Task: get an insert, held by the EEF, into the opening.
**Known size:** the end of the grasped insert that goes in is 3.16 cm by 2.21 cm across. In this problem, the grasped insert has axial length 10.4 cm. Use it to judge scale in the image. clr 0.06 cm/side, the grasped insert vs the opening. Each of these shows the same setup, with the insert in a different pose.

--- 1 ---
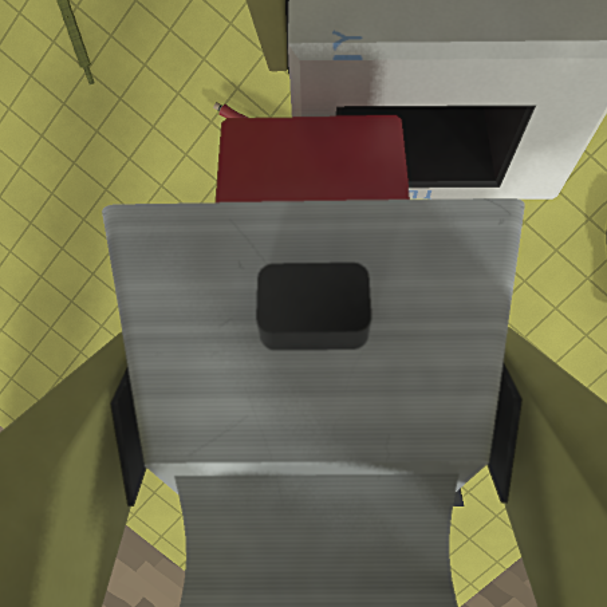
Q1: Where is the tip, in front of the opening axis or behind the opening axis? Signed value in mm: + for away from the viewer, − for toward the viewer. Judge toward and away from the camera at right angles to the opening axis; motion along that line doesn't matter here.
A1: -2.7
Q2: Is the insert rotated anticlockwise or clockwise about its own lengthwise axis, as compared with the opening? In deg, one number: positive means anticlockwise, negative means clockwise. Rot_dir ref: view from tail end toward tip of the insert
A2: 0.0
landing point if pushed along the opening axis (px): (311, 149)

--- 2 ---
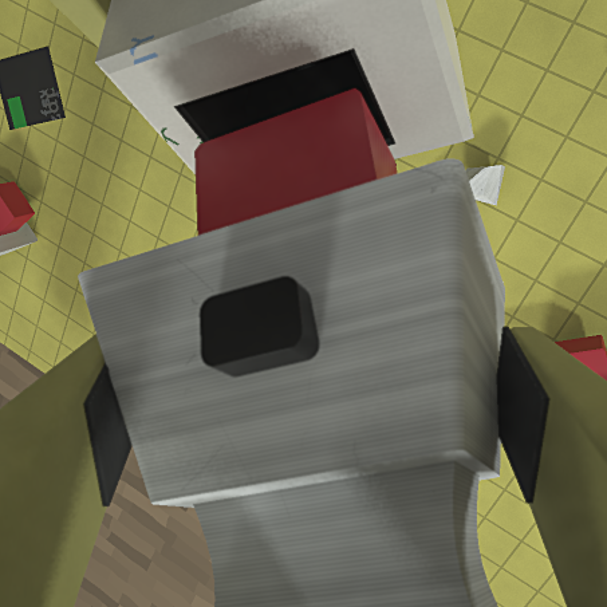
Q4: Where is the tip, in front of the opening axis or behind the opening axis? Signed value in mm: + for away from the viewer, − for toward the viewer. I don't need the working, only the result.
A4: 1.9
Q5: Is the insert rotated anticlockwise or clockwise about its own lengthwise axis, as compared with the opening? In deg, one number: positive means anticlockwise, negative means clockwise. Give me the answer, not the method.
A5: -0.1
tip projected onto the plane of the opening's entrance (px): (297, 132)

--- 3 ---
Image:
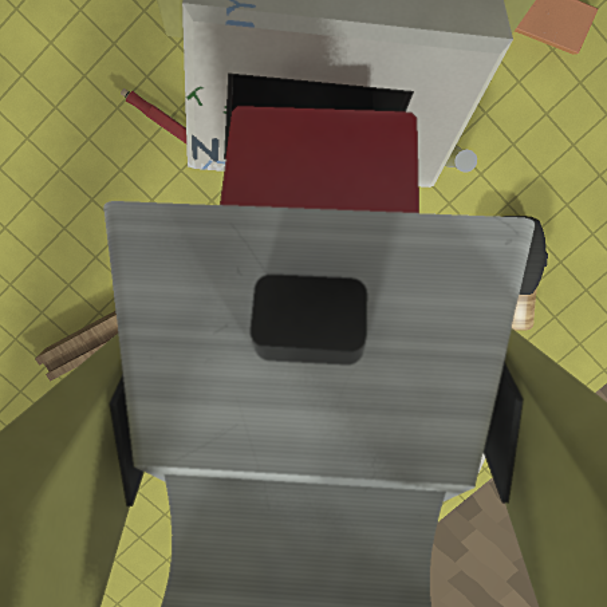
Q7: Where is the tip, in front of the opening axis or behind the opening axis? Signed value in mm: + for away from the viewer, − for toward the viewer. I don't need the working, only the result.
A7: -5.4
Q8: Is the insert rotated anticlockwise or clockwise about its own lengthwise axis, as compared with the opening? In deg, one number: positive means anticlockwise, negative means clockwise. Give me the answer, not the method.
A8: 9.1
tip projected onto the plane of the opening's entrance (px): (323, 108)

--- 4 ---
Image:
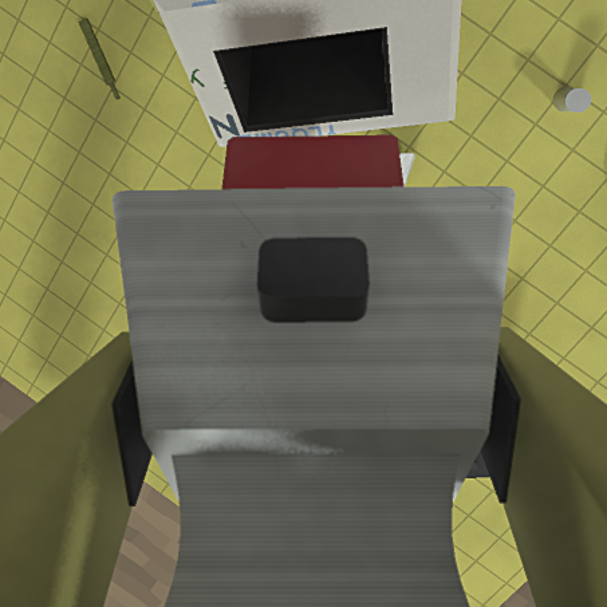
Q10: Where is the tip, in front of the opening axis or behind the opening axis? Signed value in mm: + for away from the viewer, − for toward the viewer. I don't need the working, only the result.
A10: 2.8
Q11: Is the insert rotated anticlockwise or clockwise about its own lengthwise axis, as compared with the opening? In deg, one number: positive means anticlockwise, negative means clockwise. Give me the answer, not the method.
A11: -8.5
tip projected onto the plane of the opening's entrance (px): (311, 94)

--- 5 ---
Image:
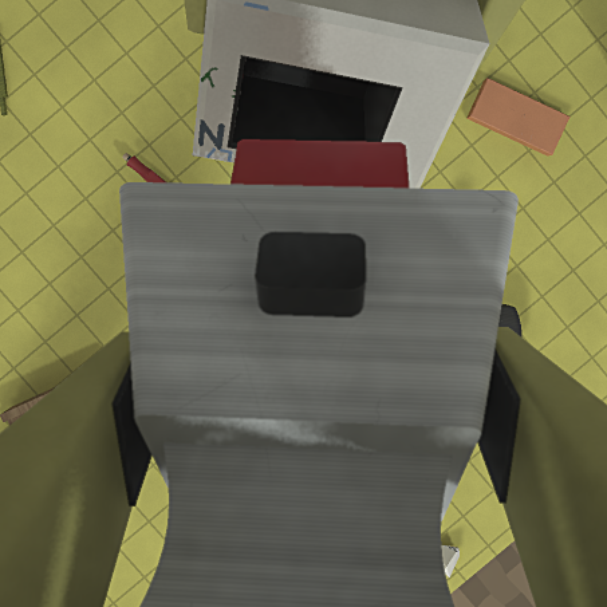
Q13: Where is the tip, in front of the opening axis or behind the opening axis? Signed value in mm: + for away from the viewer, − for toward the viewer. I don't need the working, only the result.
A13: -0.5
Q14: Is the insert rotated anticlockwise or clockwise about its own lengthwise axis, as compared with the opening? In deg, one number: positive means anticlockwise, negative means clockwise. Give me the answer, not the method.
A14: 12.7
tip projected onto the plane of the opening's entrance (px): (322, 117)
